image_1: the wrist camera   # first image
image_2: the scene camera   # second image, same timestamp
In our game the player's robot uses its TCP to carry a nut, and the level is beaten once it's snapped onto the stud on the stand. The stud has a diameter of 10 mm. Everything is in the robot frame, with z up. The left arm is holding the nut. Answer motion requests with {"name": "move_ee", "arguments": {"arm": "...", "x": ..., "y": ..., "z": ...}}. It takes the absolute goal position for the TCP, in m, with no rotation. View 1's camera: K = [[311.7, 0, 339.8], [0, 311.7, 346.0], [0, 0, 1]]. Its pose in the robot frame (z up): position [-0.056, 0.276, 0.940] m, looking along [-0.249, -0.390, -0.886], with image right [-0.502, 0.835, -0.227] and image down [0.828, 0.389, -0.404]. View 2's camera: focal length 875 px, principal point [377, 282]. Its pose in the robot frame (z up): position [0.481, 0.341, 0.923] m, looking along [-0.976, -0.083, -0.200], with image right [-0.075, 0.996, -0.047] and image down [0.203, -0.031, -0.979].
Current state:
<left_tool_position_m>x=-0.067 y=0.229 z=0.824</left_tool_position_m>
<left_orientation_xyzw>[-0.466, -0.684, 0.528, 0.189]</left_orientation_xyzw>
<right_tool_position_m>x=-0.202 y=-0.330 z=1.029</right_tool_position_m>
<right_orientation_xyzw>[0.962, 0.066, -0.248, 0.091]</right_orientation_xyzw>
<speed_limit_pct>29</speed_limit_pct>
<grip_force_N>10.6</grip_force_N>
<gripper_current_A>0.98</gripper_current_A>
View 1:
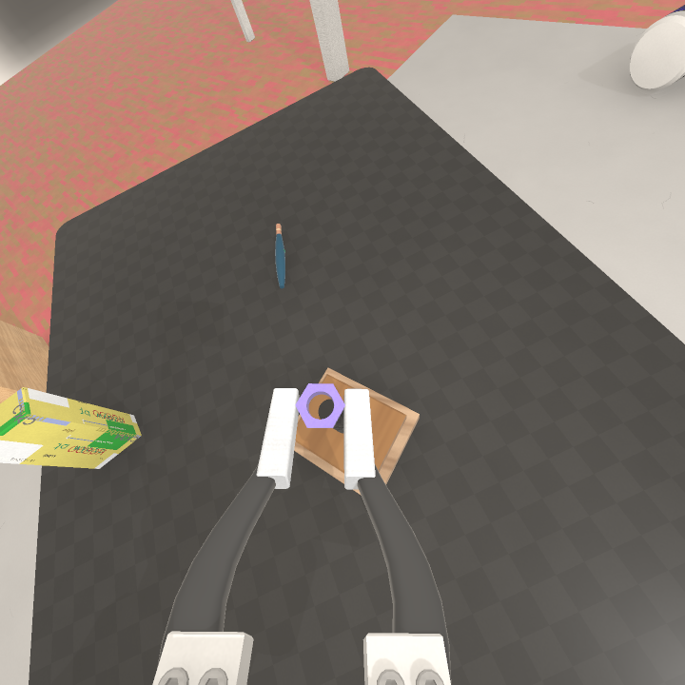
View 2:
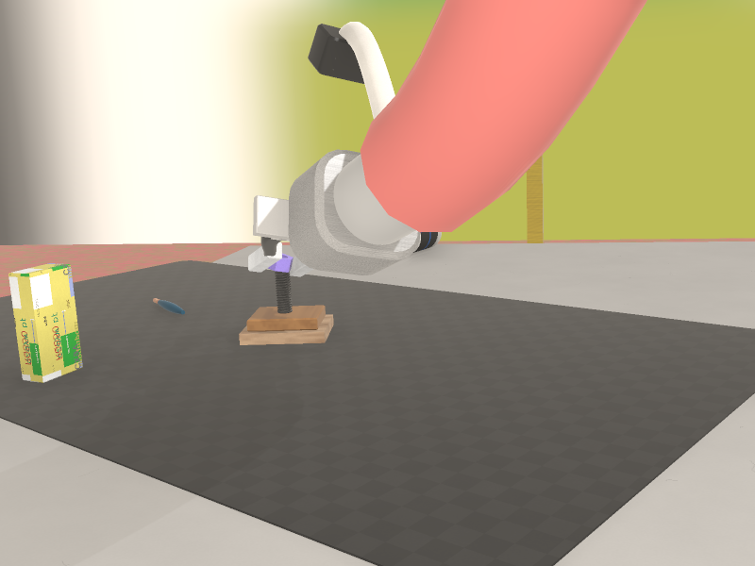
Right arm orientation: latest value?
[0.962, 0.066, -0.248, 0.091]
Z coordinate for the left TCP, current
0.824 m
